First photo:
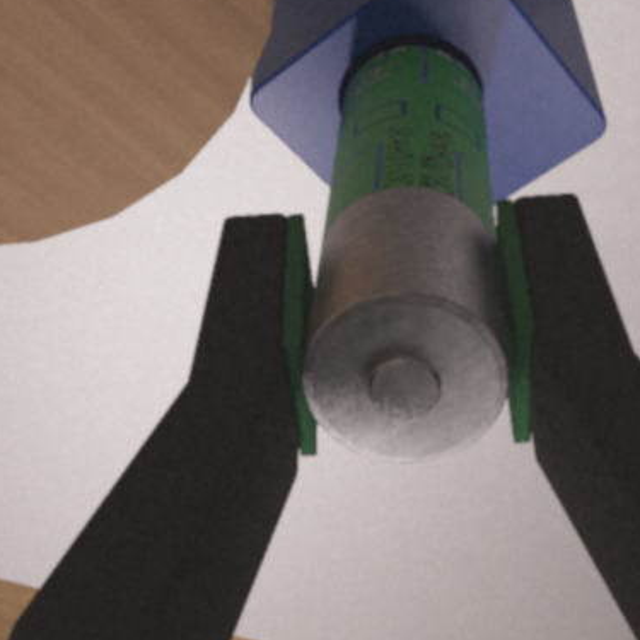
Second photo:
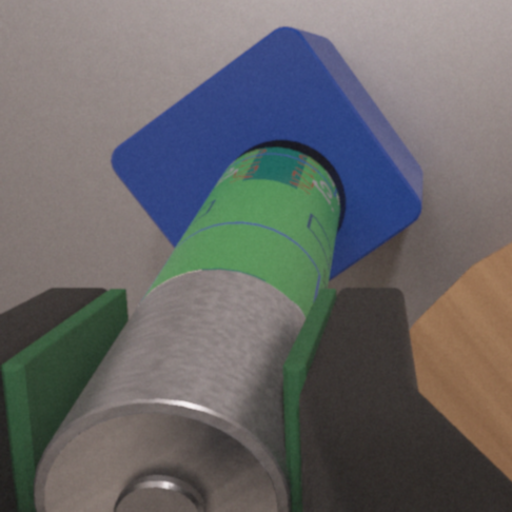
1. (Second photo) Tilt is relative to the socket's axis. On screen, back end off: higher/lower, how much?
Lower, 10°
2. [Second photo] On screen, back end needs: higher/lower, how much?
Higher, 10°
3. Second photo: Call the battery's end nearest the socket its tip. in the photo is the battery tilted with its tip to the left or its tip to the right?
left
